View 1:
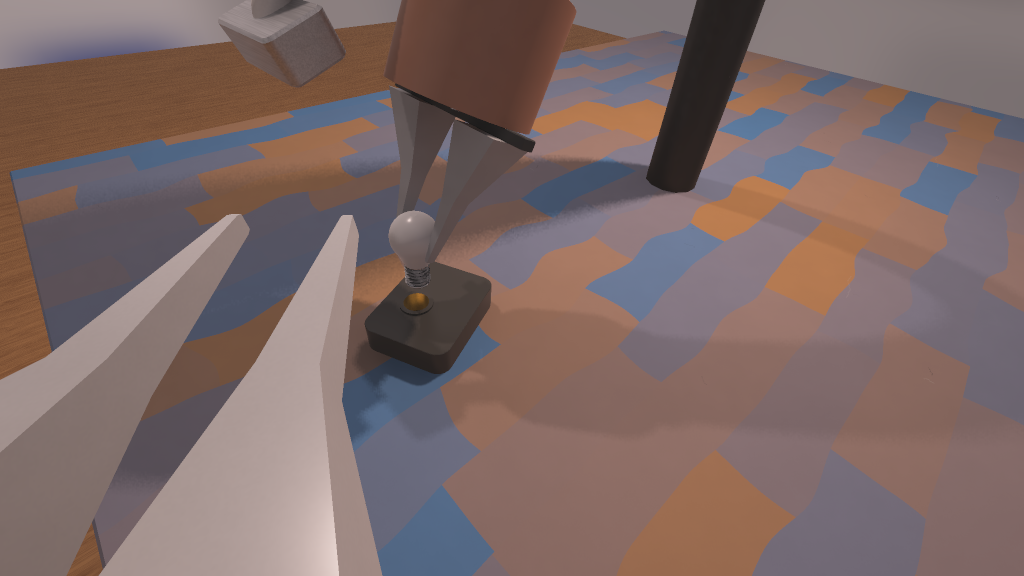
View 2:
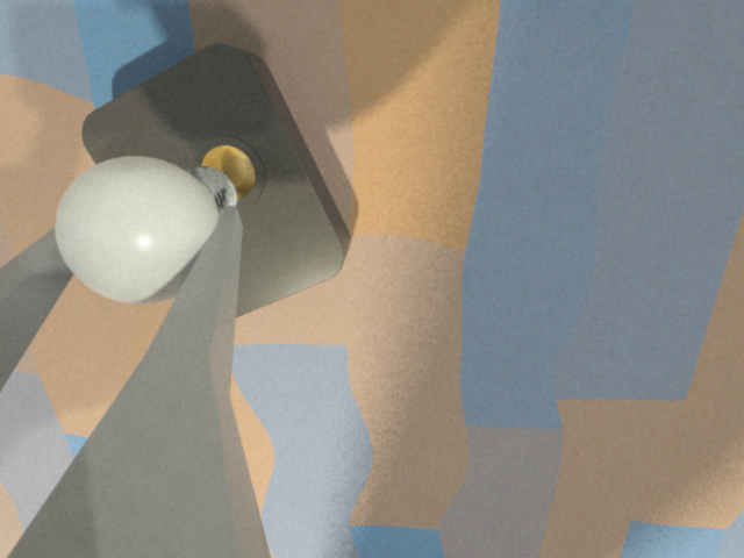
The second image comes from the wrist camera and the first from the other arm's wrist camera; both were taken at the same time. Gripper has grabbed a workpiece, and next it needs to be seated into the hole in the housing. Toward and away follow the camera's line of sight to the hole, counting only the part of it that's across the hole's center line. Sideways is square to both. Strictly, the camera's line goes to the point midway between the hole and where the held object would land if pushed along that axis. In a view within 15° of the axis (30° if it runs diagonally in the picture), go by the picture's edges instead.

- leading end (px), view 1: (418, 281)
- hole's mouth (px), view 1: (416, 301)
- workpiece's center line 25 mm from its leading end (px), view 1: (415, 251)
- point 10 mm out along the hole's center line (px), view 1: (415, 291)
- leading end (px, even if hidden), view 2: (210, 194)
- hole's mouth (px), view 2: (228, 174)
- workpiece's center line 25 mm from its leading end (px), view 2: (170, 217)
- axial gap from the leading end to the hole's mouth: 17 mm
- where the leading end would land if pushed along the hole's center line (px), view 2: (231, 184)
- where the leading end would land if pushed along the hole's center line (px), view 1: (420, 299)
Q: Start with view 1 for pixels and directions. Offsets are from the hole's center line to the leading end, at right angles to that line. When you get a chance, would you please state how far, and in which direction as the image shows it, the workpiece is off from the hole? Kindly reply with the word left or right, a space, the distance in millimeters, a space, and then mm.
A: right 3 mm
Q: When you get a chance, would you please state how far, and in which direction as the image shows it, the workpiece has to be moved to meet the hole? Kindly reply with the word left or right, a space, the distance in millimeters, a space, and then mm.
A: left 3 mm
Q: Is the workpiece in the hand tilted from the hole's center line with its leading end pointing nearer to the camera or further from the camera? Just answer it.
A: nearer
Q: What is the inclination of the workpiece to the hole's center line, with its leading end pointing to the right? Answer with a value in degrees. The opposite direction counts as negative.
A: -1.3
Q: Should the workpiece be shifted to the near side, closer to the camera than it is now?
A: Yes
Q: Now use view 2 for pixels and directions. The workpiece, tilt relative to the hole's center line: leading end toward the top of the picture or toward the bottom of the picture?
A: up
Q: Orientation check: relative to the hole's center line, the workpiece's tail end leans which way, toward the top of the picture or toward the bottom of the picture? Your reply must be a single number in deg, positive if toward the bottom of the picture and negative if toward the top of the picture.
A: 2.3
